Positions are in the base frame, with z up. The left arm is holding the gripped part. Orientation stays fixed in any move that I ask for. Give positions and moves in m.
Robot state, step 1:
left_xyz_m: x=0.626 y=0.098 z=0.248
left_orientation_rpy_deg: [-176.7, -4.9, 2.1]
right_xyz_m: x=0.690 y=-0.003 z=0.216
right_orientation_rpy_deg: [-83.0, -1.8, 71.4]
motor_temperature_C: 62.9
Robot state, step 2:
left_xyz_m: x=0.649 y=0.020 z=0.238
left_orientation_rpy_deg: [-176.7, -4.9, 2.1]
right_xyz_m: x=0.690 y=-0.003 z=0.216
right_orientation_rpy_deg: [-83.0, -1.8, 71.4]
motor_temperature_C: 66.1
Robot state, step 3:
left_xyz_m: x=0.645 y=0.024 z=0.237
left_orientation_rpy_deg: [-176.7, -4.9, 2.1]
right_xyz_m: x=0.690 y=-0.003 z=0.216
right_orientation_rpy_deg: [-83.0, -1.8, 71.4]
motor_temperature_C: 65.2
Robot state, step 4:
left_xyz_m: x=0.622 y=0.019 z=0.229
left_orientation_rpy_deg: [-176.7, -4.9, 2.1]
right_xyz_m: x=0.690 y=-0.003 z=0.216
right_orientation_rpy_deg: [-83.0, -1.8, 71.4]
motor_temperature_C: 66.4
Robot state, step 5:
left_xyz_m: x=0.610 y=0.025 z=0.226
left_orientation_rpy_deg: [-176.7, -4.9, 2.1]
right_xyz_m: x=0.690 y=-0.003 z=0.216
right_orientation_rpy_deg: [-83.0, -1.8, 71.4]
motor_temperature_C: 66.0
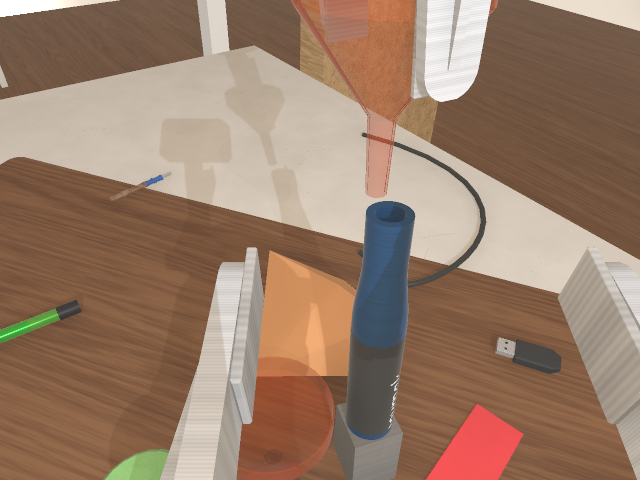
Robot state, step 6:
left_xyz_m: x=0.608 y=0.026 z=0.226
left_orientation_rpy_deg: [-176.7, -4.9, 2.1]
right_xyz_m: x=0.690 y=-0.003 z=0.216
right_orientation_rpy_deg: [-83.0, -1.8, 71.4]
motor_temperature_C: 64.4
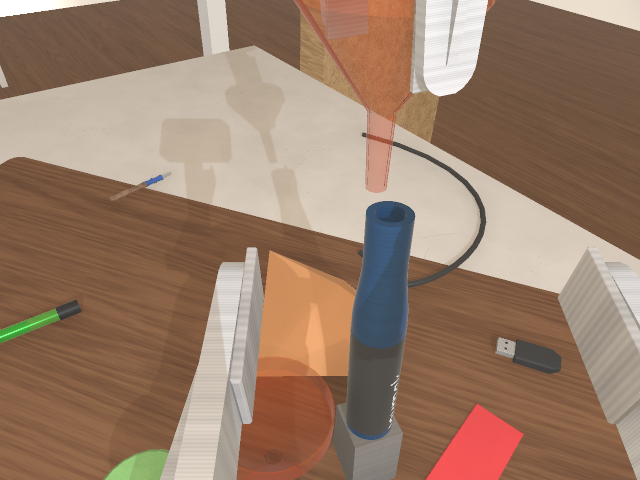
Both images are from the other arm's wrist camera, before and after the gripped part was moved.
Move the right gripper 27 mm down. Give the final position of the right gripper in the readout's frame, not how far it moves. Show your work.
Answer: Now at x=0.690 y=-0.003 z=0.216
Move by x=0.000 y=0.000 z=-0.027
x: 0.690 + 0.000 = 0.690
y: -0.003 + 0.000 = -0.003
z: 0.216 - 0.027 = 0.189
Answer: x=0.690 y=-0.003 z=0.189
